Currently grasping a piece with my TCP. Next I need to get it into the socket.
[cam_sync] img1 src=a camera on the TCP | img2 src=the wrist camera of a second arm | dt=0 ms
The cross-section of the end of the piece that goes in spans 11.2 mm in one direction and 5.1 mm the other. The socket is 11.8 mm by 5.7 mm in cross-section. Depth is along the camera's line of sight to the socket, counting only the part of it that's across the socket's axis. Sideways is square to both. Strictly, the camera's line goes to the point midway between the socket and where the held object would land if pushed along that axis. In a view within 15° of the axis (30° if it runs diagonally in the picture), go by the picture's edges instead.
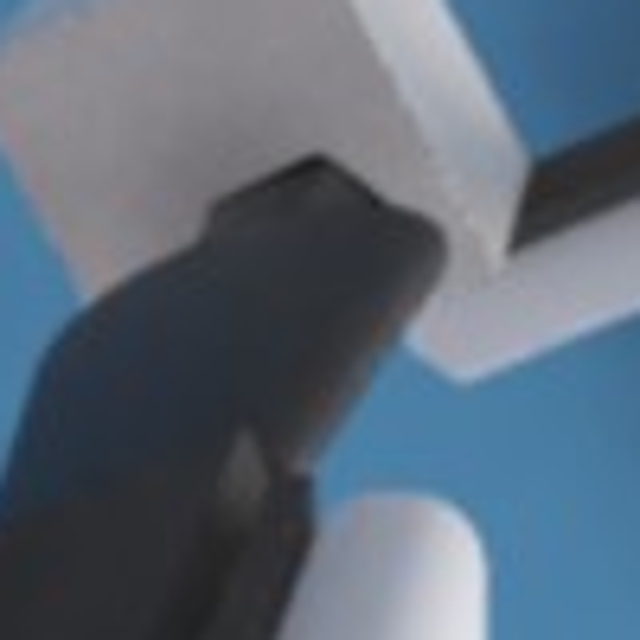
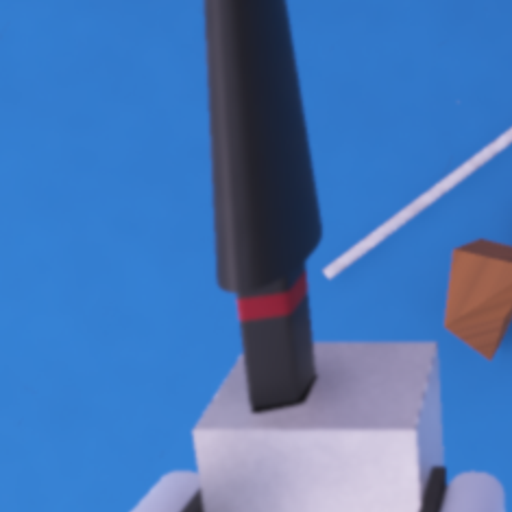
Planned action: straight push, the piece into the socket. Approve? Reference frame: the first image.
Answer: No. Twist the piece 4° anticlockwise, as seen from its rear end. Then push it straight in.
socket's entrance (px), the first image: [286, 221]
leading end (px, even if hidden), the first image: [288, 222]
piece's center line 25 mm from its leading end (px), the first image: [209, 378]
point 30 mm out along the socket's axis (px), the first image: [184, 418]
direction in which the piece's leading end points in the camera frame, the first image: [0.06, -0.21, 0.98]
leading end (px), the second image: [286, 386]
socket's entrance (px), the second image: [287, 388]
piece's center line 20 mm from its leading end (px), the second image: [269, 216]
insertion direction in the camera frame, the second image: [0.02, 0.93, 0.35]
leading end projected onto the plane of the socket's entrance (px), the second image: [287, 389]
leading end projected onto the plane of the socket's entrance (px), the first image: [289, 219]
